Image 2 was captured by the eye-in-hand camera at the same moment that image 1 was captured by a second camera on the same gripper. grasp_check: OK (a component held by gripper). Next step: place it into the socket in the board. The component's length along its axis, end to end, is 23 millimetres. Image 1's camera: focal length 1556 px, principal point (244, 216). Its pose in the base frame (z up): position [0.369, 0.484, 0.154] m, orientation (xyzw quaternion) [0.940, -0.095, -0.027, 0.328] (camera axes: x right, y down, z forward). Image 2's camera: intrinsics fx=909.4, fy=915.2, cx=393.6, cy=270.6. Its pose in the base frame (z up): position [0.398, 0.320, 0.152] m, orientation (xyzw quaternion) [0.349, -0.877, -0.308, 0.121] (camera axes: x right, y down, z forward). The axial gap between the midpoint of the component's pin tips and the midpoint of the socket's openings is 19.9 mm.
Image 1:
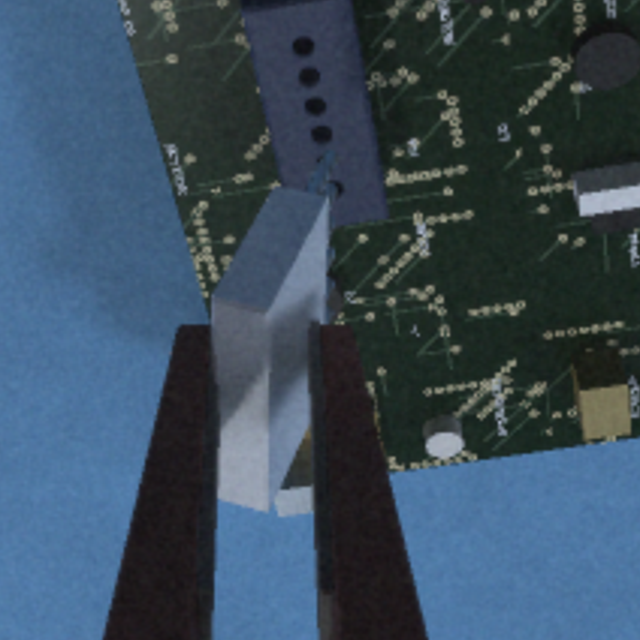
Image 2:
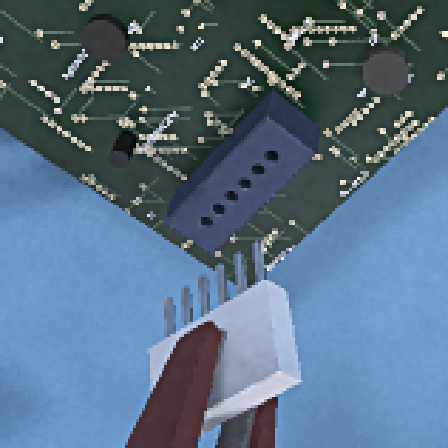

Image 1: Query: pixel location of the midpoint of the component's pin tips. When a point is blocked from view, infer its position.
(328, 236)
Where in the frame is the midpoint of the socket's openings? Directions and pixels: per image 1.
(318, 121)
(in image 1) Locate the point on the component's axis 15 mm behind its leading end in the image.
(273, 347)
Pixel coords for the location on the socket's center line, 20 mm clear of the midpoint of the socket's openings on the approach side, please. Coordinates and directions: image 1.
(329, 250)
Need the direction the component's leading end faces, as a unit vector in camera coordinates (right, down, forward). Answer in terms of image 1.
[0.34, -0.58, 0.74]
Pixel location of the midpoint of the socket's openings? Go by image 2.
(237, 190)
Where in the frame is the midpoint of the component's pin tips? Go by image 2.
(211, 272)
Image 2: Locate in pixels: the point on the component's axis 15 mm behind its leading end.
(221, 361)
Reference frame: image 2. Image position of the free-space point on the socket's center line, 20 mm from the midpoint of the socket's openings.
(218, 267)
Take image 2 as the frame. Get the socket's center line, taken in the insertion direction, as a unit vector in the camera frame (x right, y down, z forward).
[0.00, -0.62, 0.78]
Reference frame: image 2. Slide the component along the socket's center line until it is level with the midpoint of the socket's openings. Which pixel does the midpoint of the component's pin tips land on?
(231, 195)
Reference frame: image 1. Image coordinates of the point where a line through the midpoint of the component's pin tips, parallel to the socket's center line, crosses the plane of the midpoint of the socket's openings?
(318, 108)
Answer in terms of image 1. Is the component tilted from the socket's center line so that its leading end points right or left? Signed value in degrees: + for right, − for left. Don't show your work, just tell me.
20.3
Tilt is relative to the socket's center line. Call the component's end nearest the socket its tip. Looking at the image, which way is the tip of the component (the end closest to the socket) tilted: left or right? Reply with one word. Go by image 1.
right
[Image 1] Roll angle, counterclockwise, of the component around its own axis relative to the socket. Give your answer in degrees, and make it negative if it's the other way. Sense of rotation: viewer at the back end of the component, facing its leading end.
-10.8
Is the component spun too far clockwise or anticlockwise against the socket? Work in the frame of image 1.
clockwise
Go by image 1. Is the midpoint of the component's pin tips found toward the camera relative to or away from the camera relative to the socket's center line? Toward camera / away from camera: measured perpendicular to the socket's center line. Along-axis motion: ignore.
toward
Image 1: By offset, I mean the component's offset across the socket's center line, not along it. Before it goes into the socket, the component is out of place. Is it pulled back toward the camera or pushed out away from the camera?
Pulled back
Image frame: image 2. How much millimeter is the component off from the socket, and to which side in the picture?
1 mm to the left
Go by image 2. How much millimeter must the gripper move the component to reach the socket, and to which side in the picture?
1 mm to the right
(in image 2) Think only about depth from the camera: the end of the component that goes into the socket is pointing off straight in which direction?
Toward the camera
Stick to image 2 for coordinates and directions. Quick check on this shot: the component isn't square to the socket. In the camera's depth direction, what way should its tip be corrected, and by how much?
Away from the camera, 12.6°
